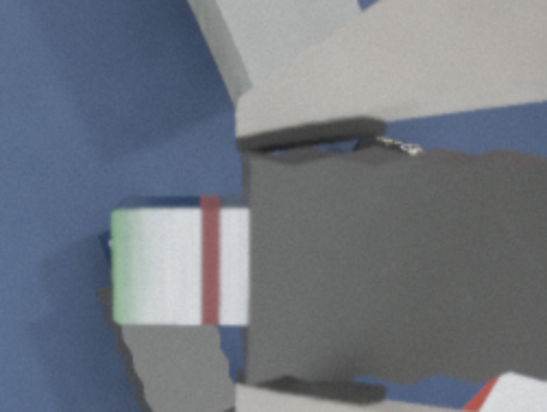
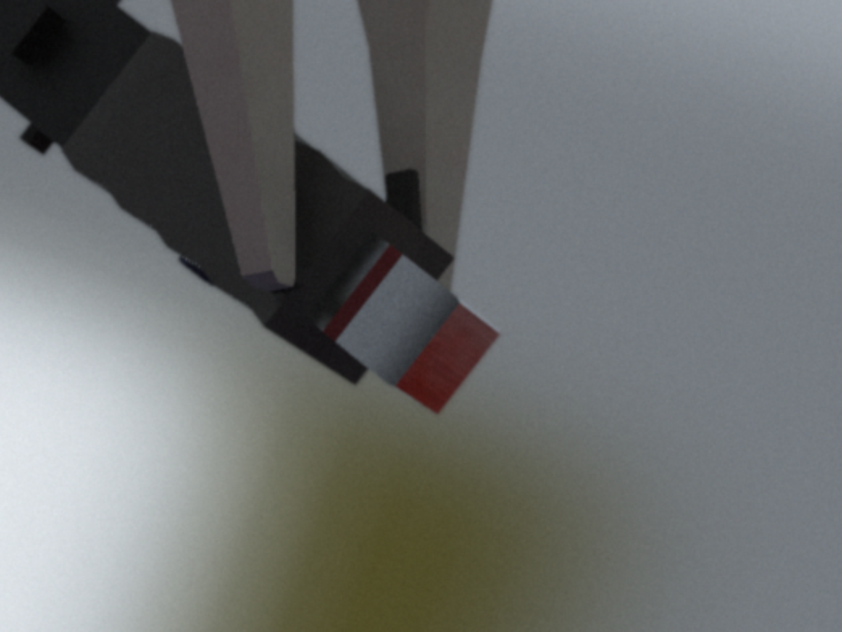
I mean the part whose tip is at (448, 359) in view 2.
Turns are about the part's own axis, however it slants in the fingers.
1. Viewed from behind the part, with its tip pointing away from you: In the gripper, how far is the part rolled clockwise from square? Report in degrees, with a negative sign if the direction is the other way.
-11.1
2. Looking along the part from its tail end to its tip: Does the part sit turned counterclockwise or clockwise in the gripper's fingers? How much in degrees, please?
Counterclockwise, 11.1 deg
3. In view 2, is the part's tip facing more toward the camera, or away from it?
Toward
